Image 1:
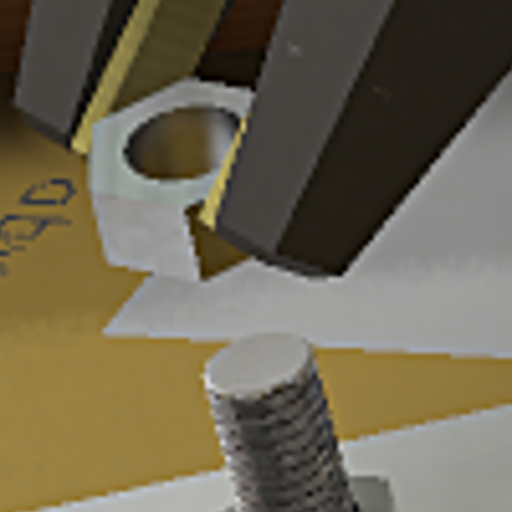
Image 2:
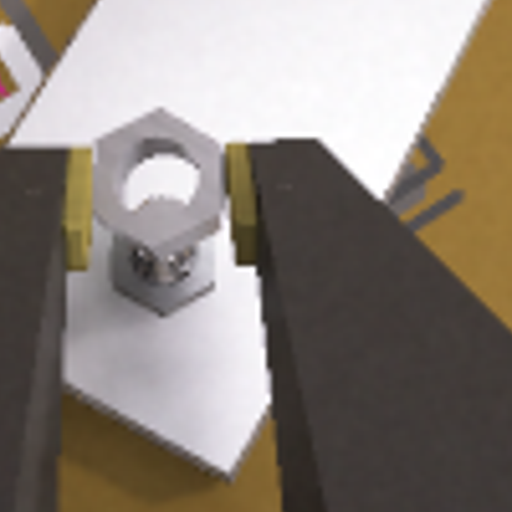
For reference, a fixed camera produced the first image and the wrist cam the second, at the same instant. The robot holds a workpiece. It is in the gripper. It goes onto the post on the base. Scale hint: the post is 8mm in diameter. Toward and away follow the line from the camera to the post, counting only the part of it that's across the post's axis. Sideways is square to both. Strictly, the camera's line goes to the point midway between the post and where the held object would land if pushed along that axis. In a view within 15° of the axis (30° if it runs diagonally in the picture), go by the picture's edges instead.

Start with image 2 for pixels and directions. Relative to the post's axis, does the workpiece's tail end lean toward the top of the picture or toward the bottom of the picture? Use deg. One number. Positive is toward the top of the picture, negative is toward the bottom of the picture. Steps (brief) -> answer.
Leading end at (164, 194)
10 mm back along its center line: (151, 168)
If it were straight, that would be at (163, 170)
The difference has a component of 2.8 px toward the top of the picture
At about 9.89 px/mm, that's 2.8 / 9.89 = 0.3 mm
Its tail end leans asin(0.3 / 10) = 2° that way, so its leading end points toward the bottom of the picture
Final answer: 2

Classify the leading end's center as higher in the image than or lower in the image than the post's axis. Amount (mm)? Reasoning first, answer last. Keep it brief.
Leading end at (164, 194), post at (162, 228)
Gap along the axis ≈ 12.5 mm
Pushed straight on, it lands at (164, 219)
Its miss has a component of 9.1 px toward the top of the picture
Scale that way ≈ 8.62 px/mm
Offset = 9.1 / 8.62 = 1.1 mm
Final answer: Higher, 1.1 mm

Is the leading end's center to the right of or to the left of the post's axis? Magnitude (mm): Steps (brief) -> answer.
Leading end at (164, 194), post at (162, 228)
Gap along the axis ≈ 12.5 mm
Pushed straight on, it lands at (164, 219)
Its miss has a component of 1.6 px right
Scale that way ≈ 8.86 px/mm
Offset = 1.6 / 8.86 = 0.2 mm
Final answer: Right, 0.2 mm

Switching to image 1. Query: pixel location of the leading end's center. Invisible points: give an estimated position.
(204, 219)

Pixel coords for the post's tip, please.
(257, 361)

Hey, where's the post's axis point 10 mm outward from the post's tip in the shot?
(226, 243)

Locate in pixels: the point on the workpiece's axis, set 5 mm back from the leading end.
(190, 163)

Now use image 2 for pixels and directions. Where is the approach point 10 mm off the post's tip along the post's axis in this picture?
(162, 209)

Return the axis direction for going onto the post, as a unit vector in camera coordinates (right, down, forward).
[-0.02, 0.39, 0.92]

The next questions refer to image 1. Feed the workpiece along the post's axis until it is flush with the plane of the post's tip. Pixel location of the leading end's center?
(243, 367)

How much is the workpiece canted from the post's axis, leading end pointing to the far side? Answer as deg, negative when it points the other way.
7

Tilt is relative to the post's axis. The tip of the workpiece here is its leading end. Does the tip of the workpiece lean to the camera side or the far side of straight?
It leans to the far side, by 7°.
